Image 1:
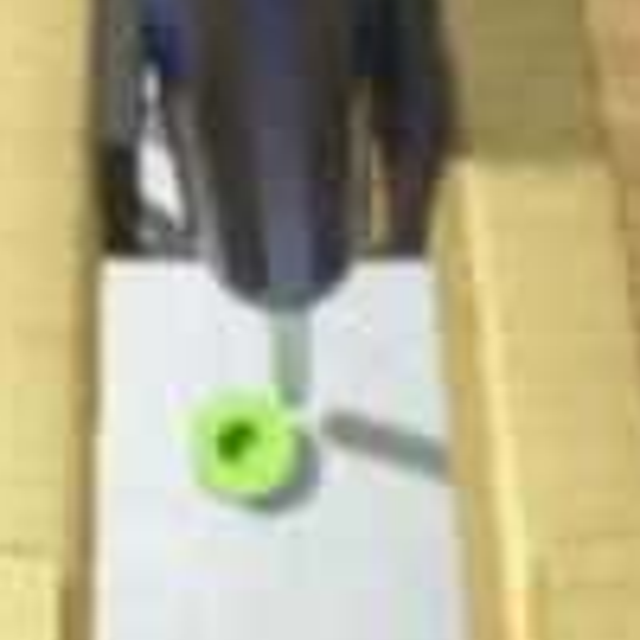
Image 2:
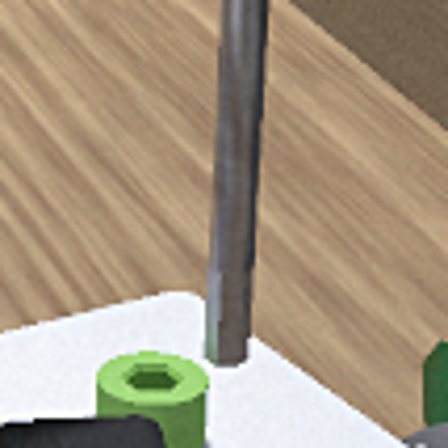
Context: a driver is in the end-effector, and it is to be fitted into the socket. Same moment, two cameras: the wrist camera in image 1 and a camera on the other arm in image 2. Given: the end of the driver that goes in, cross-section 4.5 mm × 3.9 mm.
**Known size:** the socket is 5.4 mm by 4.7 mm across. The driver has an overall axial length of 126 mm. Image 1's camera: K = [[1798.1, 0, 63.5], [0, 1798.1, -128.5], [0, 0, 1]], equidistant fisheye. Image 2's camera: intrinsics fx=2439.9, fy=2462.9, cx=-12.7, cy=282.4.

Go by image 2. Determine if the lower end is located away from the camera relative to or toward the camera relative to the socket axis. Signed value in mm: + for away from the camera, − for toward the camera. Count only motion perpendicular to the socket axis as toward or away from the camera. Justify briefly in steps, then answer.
Lower end at (225,360), socket at (152,377)
Gap along the axis ≈ 3.2 mm
Pushed straight in, it lands at (224,389)
Its miss has a component of 7.7 px toward the camera
Scale that way ≈ 4.74 px/mm
Offset = 7.7 / 4.74 = 1.6 mm
Answer: -1.6
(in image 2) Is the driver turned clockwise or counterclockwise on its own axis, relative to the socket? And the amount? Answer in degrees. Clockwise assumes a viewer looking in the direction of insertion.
Unclear from this view: somewhere between 16° clockwise and 20° counterclockwise. A closer look or another angle would help.
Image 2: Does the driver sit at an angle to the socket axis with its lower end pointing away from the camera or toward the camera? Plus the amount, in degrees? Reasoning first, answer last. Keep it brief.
If it were straight, the driver would be seen about 63° from end-on
It's seen about 67° from end-on
Its rear end leans 67 - 63 = 4° away from the camera, so its lower end points toward the camera
Answer: 4° toward
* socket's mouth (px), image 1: (240,443)
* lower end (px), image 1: (293,391)
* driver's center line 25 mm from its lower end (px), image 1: (288,324)
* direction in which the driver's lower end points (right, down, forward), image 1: [0.14, 0.51, 0.85]
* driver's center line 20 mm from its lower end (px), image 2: (236,167)
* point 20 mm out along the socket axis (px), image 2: (160,193)
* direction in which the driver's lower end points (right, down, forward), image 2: [-0.01, 0.93, 0.37]
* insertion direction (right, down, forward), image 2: [-0.01, 0.90, 0.44]
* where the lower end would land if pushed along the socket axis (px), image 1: (292,397)
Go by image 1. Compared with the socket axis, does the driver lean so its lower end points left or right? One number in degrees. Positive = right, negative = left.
+4
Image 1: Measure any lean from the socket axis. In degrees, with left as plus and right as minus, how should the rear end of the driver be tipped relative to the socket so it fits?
-4°
